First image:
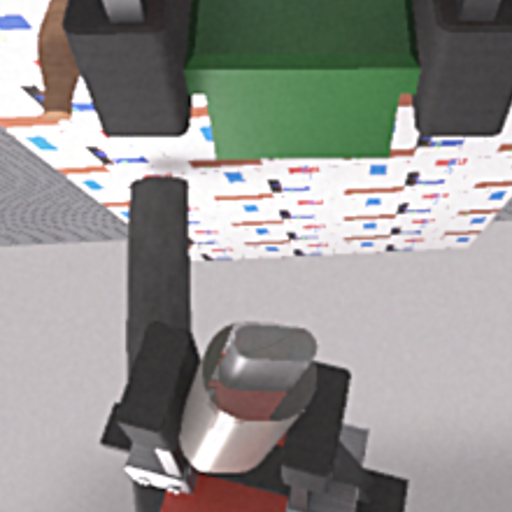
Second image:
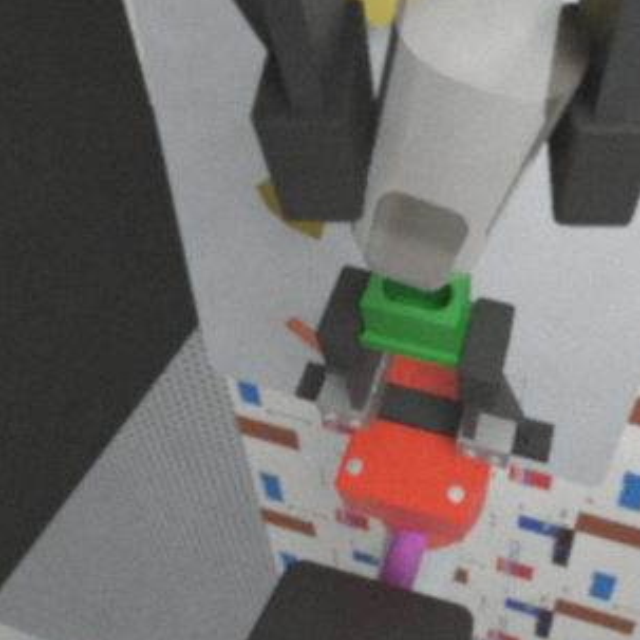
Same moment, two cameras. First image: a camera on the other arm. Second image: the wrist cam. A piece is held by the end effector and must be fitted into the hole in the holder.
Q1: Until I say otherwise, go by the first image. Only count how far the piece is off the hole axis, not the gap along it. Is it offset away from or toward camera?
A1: Toward

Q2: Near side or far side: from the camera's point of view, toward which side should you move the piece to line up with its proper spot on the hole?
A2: Far side

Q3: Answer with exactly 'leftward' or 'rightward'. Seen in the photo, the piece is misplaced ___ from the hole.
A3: leftward

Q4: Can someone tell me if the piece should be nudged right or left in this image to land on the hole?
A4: It should be nudged right.

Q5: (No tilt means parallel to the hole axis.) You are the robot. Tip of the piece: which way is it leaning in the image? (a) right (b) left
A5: a

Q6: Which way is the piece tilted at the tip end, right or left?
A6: Right
